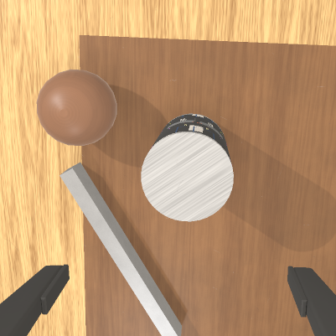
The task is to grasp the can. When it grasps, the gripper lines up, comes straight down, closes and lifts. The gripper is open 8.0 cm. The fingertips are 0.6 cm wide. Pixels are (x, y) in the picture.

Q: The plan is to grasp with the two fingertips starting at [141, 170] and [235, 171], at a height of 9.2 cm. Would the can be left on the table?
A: No.
